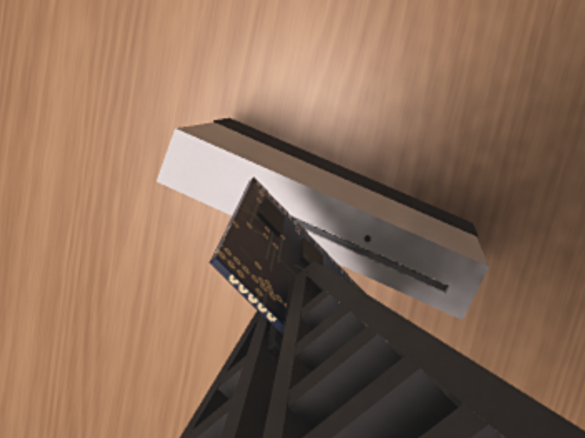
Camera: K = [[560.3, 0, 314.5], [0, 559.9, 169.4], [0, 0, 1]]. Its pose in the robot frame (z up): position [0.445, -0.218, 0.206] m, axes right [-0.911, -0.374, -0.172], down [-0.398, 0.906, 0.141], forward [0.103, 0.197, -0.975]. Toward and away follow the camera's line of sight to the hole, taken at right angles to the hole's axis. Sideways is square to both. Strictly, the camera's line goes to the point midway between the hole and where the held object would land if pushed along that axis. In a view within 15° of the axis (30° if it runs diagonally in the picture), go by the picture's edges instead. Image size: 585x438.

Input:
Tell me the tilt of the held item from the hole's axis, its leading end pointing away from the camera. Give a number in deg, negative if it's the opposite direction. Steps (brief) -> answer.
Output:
If it were straight, the held item would be seen about 19° from end-on
It's seen about 20° from end-on
Its tail end leans 20 - 19 = 1° further from the camera, so its leading end points nearer to the camera
=> -1

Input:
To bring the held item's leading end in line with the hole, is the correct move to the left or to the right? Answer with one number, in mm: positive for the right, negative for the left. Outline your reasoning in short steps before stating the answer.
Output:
Leading end at x=317, y=246, hole at x=361, y=251
Gap along the axis ≈ 11.2 mm
Pushed straight in, it lands at x=324, y=236
Its miss has a component of 40.6 px to the left
Scale that way ≈ 3.52 px/mm
Offset = 40.6 / 3.52 = 11.5 mm
=> 11.5

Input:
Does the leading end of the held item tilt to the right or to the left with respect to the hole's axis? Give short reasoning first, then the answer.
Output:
Leading end at x=317, y=246
10 mm back along its center line: x=317, y=260
If it were straight, that would be at x=311, y=257
The difference has a component of 7.5 px to the right
At about 4.01 px/mm, that's 7.5 / 4.01 = 1.9 mm
Its tail end leans asin(1.9 / 10) = 11° that way, so its leading end points to the left
=> Left

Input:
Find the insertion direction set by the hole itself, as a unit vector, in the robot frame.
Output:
[0.00, 0.00, -1.00]

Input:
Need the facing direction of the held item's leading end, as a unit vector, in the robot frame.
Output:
[0.19, 0.00, -0.98]

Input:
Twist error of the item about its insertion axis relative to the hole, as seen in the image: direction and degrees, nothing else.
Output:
clockwise 26°

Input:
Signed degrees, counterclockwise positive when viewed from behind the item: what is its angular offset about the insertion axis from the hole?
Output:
-26

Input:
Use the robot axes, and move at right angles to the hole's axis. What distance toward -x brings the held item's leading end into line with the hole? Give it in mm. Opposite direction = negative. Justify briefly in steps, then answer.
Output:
Move to the right ≈ 11.5 mm, along [-1.00, 0.02, 0.00]
Move further from the camera ≈ -0.7 mm, along [0.02, 1.00, 0.00]
x: 11.5 × -1.0 + -0.7 × 0.02 = -11.5 mm
=> 11.5

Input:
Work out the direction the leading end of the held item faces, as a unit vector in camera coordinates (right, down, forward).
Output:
[0.00, -0.22, 0.98]
